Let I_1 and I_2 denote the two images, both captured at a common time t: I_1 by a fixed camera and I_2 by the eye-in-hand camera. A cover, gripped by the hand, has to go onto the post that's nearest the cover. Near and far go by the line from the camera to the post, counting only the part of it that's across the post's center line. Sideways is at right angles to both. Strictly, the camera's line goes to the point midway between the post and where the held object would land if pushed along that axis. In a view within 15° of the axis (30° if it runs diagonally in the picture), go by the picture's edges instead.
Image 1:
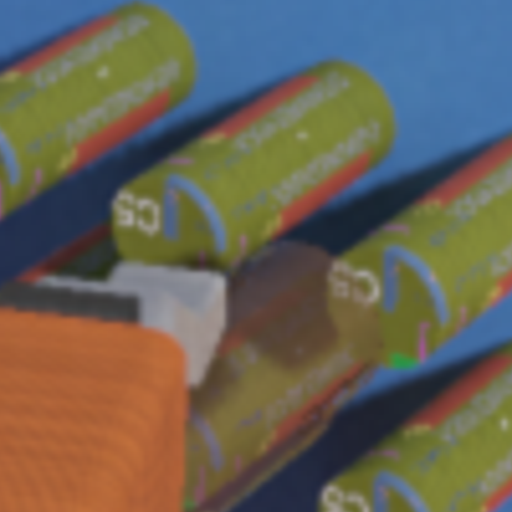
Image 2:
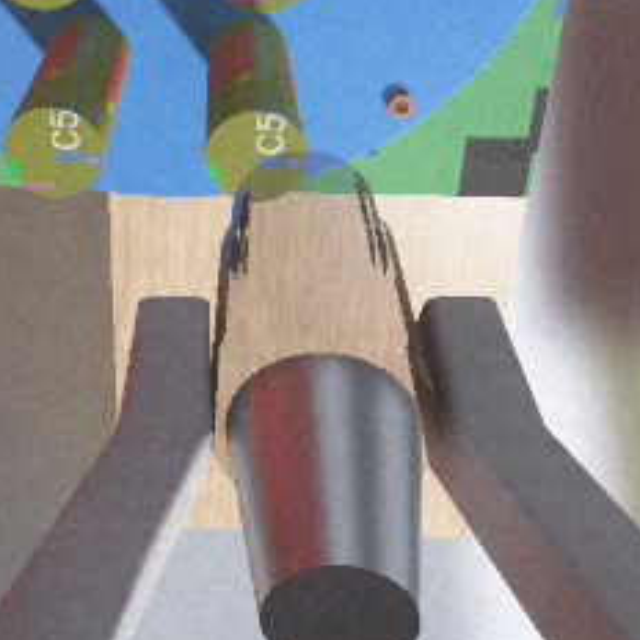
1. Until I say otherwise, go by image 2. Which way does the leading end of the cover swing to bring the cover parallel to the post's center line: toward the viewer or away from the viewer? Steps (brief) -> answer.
If it were straight, the cover would be seen about 33° from end-on
It's seen about 31° from end-on
Its rear end leans 33 - 31 = 2° toward the viewer, so its leading end points away from the viewer
So: Toward
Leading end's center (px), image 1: [312, 318]
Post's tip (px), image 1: [382, 308]
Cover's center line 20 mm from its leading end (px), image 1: [232, 379]
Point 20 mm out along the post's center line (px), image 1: [310, 363]
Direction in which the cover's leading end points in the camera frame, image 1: [0.55, -0.44, 0.71]
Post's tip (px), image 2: [255, 157]
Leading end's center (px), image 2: [303, 214]
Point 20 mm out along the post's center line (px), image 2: [260, 214]
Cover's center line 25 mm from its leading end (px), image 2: [311, 305]
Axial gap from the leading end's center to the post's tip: 19.8 mm
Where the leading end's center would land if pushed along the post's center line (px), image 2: [294, 158]
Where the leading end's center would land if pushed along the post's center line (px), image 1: [383, 264]

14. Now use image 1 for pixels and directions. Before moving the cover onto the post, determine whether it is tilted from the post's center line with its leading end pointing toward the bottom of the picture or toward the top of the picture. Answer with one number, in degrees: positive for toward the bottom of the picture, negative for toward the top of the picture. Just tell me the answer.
-1

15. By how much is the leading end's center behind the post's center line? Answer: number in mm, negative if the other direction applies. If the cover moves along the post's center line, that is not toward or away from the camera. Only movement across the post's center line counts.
-5.4

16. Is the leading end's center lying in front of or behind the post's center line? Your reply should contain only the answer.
In front
